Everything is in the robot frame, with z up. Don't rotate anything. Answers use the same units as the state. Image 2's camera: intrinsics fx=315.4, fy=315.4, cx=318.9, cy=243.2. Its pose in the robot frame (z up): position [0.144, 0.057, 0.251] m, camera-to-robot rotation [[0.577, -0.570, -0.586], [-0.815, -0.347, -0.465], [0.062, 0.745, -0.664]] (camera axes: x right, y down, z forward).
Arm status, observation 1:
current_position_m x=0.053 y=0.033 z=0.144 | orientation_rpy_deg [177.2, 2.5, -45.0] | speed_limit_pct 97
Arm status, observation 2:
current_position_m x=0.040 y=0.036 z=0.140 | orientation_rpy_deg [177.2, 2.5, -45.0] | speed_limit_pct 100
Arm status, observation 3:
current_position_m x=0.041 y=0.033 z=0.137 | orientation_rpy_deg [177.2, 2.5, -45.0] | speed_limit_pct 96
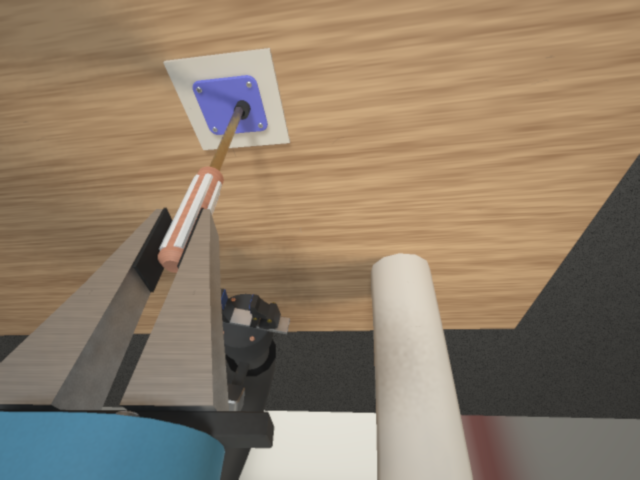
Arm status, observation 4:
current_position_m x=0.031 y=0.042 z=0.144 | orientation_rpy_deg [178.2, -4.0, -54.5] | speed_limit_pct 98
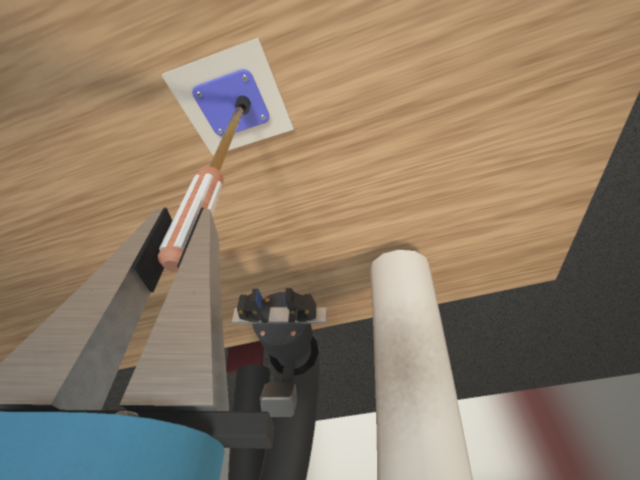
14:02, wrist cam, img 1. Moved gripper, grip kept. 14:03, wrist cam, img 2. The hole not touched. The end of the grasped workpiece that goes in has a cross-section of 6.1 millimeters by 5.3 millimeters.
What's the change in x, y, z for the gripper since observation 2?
x=-0.009 y=0.006 z=0.004
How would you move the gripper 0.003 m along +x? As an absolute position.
x=0.034 y=0.042 z=0.144
